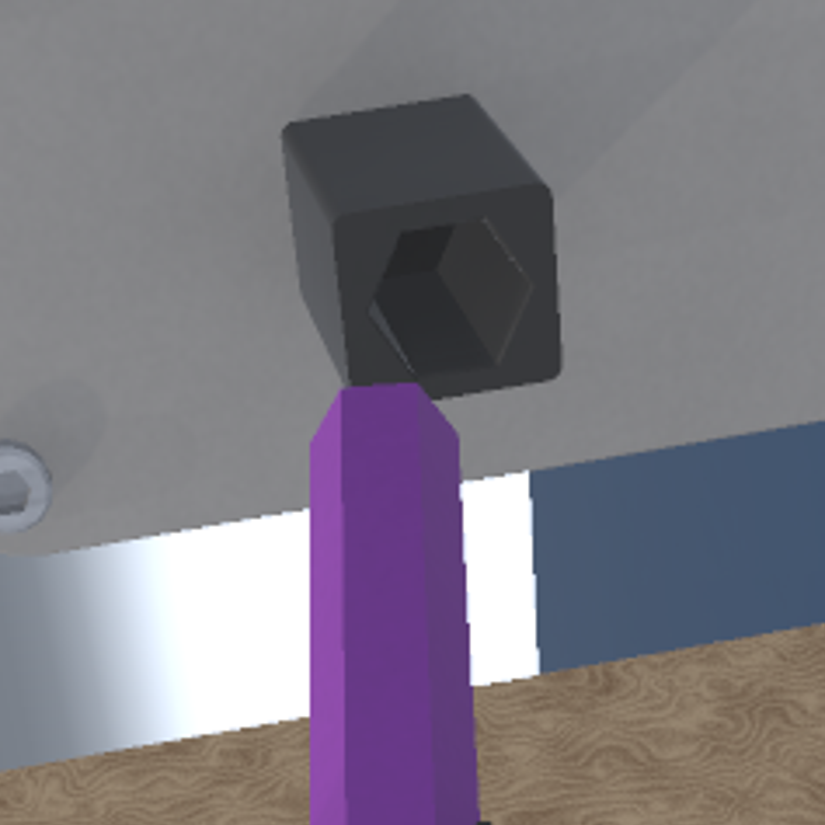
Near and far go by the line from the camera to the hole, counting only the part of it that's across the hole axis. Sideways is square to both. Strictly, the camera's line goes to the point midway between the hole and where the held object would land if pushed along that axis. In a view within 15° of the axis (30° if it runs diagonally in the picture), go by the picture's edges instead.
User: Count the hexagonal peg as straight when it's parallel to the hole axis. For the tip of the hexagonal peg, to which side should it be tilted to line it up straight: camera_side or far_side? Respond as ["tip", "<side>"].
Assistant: ["tip", "far_side"]
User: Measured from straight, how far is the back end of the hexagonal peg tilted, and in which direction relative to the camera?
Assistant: 12°, away from the camera
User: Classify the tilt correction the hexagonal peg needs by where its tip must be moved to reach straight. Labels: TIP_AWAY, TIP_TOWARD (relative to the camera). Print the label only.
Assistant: TIP_AWAY
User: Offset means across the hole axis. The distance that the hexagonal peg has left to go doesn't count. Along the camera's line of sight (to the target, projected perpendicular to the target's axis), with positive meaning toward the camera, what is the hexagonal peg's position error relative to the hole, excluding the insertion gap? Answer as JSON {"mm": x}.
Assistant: {"mm": -1}
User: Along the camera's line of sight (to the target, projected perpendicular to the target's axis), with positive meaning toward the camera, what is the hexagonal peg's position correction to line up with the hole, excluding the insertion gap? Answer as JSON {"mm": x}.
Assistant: {"mm": 1}
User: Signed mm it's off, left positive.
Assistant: 7 mm
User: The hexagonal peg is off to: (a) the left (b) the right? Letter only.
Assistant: a
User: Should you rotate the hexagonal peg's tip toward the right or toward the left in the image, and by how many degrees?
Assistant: Toward the left, 16°
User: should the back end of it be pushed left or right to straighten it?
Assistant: right
